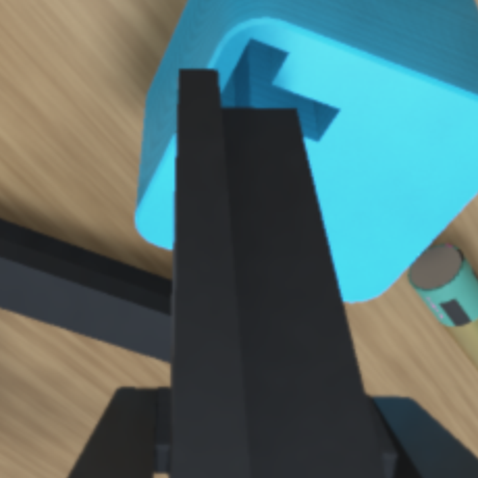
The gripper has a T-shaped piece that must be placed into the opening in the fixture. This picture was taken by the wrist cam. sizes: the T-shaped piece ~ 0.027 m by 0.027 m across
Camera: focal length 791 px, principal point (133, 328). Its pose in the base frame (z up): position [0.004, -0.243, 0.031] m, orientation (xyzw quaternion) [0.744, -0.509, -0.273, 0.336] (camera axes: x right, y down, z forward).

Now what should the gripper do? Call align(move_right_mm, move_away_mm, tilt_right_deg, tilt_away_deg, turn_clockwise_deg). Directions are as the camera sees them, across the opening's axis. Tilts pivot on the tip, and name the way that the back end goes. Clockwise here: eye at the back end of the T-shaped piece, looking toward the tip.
align(10.1, 2.3, -2, 10, 20)
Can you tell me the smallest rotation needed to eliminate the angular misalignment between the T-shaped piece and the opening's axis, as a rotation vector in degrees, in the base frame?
[3, -10, 0]
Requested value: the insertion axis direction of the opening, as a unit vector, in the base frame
[0.00, 0.00, -1.00]
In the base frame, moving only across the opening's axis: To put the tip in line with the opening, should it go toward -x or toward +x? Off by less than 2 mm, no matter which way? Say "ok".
+x
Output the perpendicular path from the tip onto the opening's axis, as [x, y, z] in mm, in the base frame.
[2.8, -10.0, 0.0]
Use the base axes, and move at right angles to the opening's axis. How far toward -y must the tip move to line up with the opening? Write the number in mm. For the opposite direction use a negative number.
10.0
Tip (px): (234, 124)
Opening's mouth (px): (277, 107)
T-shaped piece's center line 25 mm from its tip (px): (240, 179)
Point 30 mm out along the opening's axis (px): (284, 192)
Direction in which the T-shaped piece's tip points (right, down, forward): [0.05, -0.65, 0.76]
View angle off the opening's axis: 36°
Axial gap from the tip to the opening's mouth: 7.9 mm
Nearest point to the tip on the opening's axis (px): (279, 128)
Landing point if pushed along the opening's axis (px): (234, 103)
